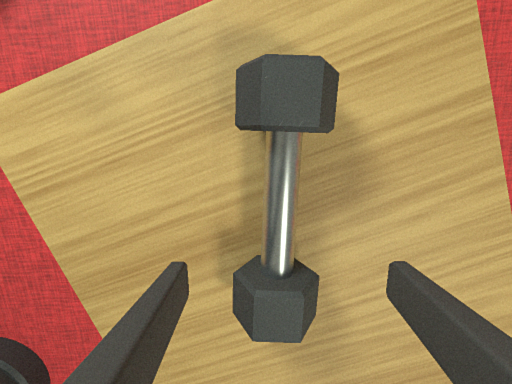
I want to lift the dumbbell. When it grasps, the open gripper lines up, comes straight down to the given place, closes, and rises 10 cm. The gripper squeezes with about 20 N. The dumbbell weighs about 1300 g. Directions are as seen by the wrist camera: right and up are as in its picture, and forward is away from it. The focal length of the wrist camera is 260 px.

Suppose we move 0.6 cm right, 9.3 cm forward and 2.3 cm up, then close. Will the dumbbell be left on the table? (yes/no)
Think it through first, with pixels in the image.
Open fingertips: (230, 203) and (329, 203)
Their height above the table: 2.3 cm
Way in: clear.
The fingers overlap it by 1.7 cm from their tips.
Width at the pads: 2.4 cm
Once gripped, the pads press on it head-on.
Weight: about 1300 g
Center of mass: (280, 205), 0.0 cm horizontally from the middle of where it's gripped
The pads can hold that.
Answer: no
